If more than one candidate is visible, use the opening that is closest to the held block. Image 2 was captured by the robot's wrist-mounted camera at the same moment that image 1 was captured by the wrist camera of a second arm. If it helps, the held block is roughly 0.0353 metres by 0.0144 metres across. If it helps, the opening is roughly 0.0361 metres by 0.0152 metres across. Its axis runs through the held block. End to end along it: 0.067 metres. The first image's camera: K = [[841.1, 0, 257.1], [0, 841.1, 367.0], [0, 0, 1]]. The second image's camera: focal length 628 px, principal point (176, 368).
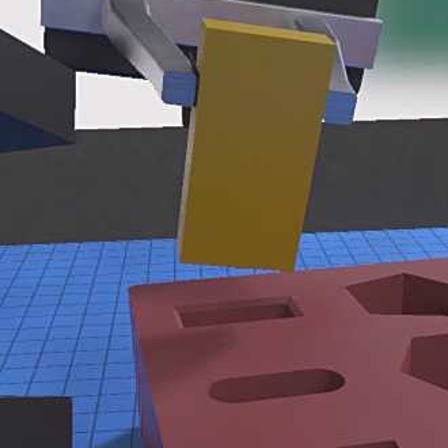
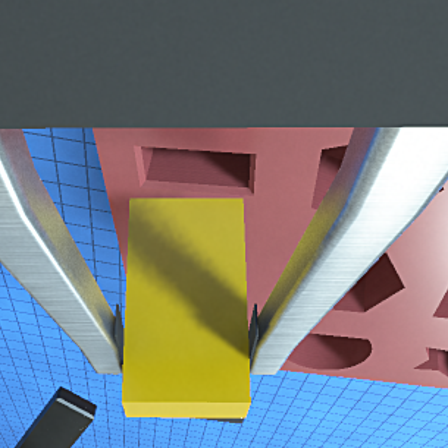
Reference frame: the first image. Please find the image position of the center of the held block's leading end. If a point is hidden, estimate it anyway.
(234, 258)

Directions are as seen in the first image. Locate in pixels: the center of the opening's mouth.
(237, 311)

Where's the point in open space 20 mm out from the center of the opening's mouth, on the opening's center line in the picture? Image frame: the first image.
(235, 251)

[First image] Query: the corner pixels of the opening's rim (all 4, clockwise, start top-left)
(178, 308), (286, 297), (297, 314), (184, 325)

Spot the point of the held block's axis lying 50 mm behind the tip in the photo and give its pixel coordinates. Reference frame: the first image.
(258, 95)

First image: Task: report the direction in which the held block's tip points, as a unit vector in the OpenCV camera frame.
[-0.15, 0.85, 0.50]

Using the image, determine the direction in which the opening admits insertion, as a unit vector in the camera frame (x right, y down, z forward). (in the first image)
[0.02, 0.90, 0.43]

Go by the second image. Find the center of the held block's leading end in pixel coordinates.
(186, 211)

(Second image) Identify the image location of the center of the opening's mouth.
(195, 171)

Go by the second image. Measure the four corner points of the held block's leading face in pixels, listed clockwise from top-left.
(129, 198), (243, 197), (239, 224), (133, 224)

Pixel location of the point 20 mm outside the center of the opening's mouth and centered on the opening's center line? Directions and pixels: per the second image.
(186, 217)

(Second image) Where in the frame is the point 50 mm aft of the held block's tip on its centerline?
(186, 354)

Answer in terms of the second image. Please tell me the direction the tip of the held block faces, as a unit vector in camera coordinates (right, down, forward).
[0.01, -0.93, 0.36]

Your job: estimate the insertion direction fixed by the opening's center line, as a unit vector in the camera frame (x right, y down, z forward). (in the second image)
[0.16, -0.88, 0.45]

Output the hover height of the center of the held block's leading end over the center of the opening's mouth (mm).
17.7 mm

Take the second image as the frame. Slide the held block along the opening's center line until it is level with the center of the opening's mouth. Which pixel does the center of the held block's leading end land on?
(194, 171)

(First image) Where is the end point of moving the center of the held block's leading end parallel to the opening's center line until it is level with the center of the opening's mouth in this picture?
(236, 311)

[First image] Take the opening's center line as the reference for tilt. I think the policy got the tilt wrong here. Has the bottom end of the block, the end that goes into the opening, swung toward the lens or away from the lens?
away

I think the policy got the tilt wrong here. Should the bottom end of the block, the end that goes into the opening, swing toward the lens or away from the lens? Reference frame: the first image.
toward

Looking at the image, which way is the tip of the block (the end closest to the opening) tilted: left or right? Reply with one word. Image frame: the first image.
left

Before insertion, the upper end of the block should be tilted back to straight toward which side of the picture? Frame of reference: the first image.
Left

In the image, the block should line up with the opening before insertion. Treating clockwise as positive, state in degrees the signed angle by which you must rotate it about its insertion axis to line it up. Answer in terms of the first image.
-3°

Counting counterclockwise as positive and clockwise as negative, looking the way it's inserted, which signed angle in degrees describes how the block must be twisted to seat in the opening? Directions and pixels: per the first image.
3°

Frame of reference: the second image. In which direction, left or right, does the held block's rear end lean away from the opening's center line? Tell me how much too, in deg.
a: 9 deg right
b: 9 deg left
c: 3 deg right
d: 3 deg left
a

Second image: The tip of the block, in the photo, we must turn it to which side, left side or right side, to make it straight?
right
